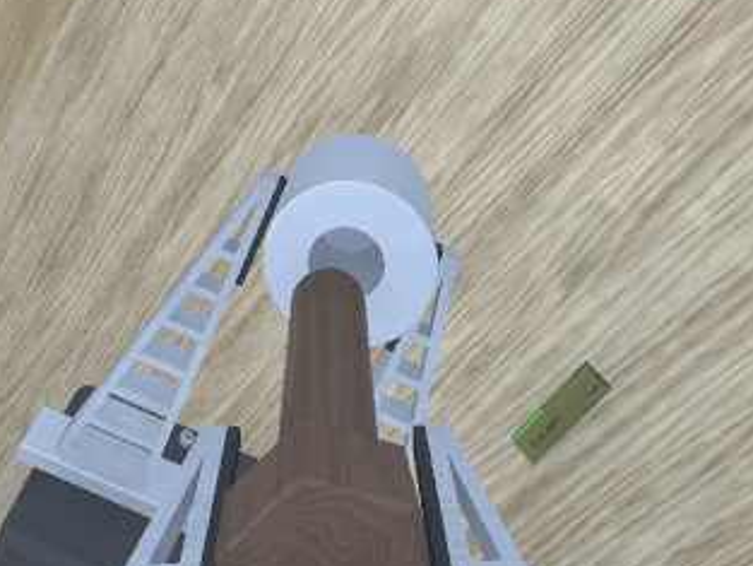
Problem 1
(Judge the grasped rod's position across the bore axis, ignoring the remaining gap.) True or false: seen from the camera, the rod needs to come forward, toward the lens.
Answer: True
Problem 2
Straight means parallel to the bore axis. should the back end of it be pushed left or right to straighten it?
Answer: left
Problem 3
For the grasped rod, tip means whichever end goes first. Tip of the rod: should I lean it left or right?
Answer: Right.
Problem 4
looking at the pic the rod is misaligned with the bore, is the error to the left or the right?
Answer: to the left
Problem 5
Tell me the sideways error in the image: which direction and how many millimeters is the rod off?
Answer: Left, 3.0 mm
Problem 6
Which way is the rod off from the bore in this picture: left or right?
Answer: left
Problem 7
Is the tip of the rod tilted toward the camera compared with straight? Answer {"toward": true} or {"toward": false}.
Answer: {"toward": false}
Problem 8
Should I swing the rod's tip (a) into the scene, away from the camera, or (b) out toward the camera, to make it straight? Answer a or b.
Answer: b
